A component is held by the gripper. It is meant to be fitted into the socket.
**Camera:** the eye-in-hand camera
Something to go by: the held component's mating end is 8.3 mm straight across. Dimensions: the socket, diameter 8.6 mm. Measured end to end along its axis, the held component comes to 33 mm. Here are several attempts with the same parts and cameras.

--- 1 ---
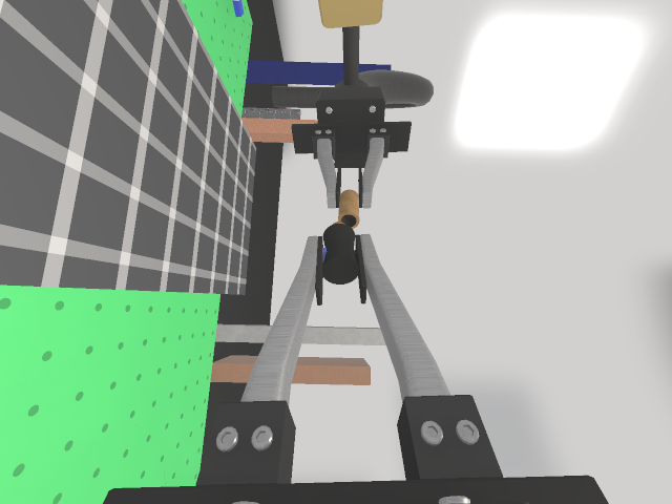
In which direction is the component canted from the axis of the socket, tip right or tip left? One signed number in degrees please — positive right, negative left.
-4
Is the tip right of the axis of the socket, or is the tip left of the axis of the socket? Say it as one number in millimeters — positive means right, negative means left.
-5
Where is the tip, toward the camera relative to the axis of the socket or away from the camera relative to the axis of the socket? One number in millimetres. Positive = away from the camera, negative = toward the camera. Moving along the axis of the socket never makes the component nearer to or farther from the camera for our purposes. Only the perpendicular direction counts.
0
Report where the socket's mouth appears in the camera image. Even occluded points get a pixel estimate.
(348,221)
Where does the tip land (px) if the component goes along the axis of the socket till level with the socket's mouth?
(339,221)
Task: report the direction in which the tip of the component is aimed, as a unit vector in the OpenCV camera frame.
[-0.01, -0.63, 0.77]

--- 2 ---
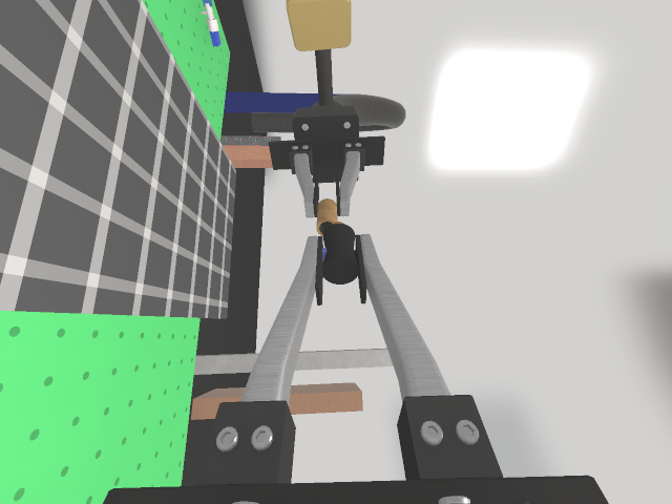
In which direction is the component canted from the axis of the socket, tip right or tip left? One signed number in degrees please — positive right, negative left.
0
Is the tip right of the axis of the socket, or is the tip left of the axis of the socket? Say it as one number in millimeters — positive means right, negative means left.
6
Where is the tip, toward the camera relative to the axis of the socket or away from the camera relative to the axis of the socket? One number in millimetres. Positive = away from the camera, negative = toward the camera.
-2
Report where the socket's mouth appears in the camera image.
(327,228)
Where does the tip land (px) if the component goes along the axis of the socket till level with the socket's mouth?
(338,225)
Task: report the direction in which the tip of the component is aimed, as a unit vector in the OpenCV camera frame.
[-0.01, -0.63, 0.77]

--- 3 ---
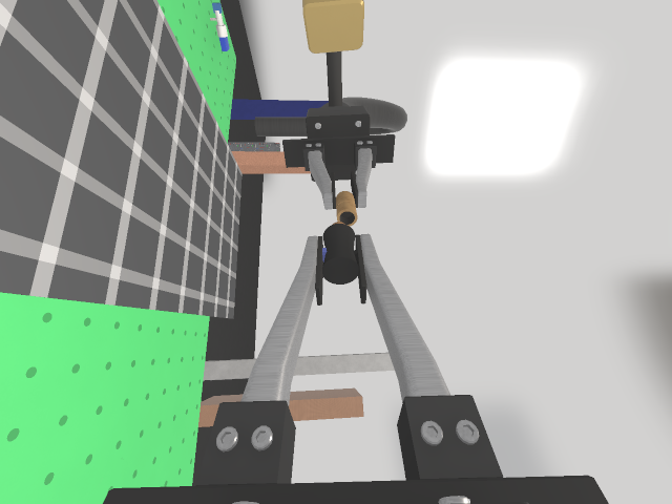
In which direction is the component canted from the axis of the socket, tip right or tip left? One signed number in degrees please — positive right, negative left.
1
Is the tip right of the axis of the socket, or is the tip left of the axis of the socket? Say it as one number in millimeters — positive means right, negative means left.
-5
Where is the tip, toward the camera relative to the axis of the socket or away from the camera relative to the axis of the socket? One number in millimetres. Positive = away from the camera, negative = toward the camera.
-1
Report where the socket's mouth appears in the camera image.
(347,218)
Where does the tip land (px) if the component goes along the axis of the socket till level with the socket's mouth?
(337,217)
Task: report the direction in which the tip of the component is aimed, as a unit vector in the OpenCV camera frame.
[-0.01, -0.63, 0.77]

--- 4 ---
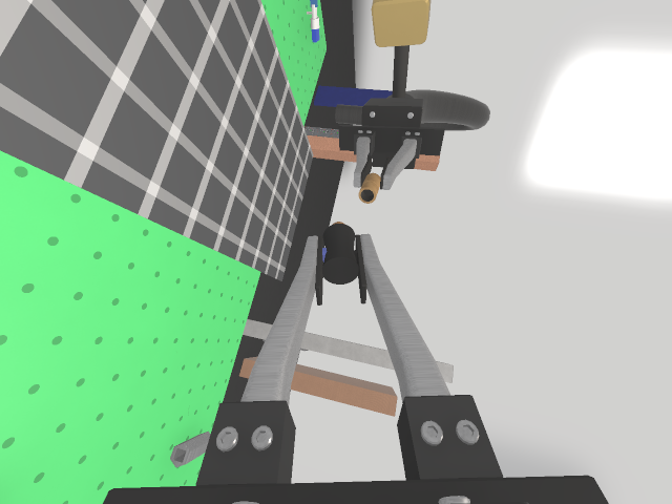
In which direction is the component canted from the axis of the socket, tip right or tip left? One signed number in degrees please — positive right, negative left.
-16
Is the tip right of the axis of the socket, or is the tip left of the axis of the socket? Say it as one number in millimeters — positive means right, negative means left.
-8
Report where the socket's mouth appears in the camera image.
(367,195)
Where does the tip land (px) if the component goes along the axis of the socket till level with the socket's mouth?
(356,191)
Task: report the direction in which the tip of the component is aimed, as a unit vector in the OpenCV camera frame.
[-0.01, -0.63, 0.77]

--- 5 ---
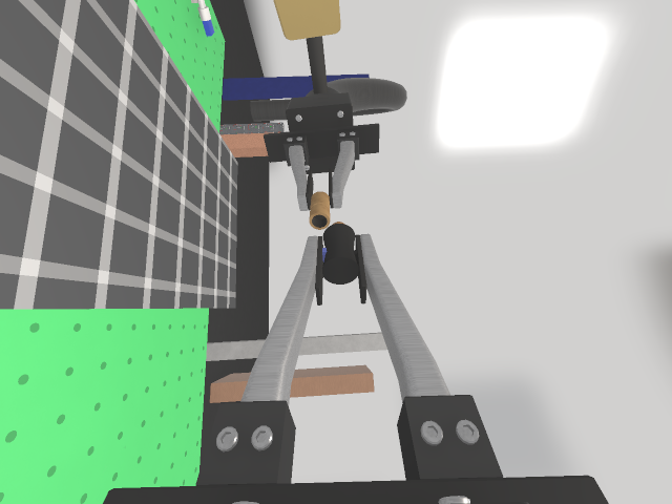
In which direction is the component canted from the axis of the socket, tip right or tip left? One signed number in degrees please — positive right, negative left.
0
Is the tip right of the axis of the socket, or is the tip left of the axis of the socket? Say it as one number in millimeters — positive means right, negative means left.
10
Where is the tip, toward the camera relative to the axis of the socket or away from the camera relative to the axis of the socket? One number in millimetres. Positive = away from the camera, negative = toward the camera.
-2
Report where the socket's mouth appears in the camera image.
(319,221)
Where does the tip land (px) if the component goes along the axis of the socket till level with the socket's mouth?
(338,218)
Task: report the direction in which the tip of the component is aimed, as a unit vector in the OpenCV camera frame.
[-0.01, -0.63, 0.77]

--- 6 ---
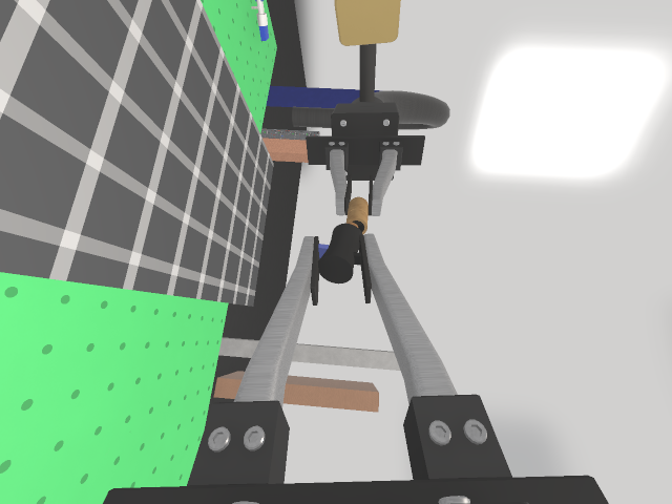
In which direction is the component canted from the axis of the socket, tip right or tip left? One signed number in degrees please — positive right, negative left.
8
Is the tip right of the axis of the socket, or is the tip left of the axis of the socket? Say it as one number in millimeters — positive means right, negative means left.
-3
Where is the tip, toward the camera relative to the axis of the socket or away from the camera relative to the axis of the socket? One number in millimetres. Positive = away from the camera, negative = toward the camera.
0
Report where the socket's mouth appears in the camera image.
(356,227)
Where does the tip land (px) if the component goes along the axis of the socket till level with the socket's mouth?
(351,226)
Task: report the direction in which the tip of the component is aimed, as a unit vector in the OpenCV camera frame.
[0.26, -0.61, 0.75]

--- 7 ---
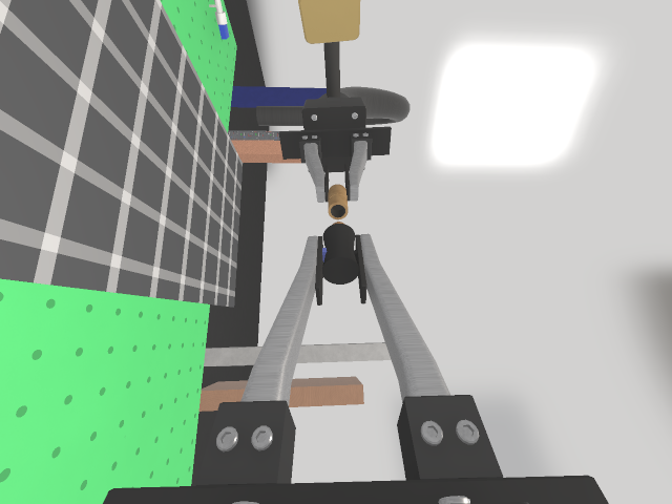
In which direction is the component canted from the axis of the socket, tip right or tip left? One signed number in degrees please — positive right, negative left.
0
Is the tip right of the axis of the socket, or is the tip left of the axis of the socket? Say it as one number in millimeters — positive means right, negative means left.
0
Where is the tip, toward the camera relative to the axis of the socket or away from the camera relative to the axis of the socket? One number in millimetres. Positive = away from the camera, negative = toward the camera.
0
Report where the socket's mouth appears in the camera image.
(338,211)
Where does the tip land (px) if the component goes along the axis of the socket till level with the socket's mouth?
(338,211)
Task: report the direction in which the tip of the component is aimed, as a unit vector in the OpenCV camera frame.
[-0.01, -0.63, 0.77]
